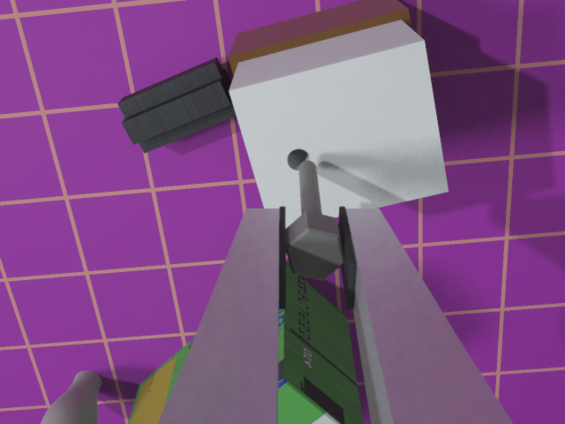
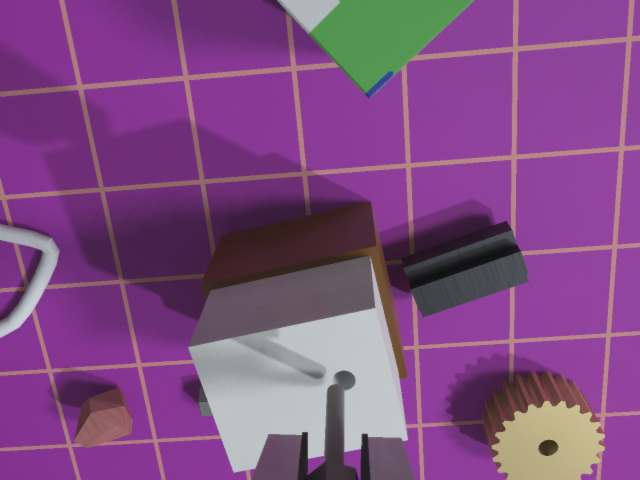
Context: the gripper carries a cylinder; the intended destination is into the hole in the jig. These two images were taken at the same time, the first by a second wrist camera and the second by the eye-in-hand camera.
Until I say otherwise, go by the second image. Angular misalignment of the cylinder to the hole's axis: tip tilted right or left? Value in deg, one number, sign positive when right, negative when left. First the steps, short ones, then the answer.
Tip at (335, 390)
30 mm back along its center line: (334, 466)
If it were straight, that would be at (334, 470)
The difference has a component of 0.8 px left
At about 4.65 px/mm, that's 0.8 / 4.65 = 0.2 mm
Its rear end leans asin(0.2 / 30) = 0° that way
Answer: 0

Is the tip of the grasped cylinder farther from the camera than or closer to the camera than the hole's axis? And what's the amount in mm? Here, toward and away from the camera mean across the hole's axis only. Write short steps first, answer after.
The second image: tip at (335, 390), hole at (344, 380)
The first image: tip at (307, 168), hole at (298, 159)
Let g be the gap along the axis, d the offset away from the second image's camera, and s the offset to the right in the second image
s ≈ -2.2 mm
In the second image it looks 2.6 mm out along the axis: 0.54 g + 0.84 d + 0.01 s = 2.6
In the first image it looks 2.2 mm out along the axis: 0.35 g - 0.94 d - 0.04 s = 2.2
Solving: g = 5.3 mm, d = -0.3 mm
Answer: Closer, 0.3 mm
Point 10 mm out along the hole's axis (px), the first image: (299, 174)
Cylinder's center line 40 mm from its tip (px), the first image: (314, 247)
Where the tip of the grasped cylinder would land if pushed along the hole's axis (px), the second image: (335, 379)
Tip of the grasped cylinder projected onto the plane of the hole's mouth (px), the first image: (306, 160)

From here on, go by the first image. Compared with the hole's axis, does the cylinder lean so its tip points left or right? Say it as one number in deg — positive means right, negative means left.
0
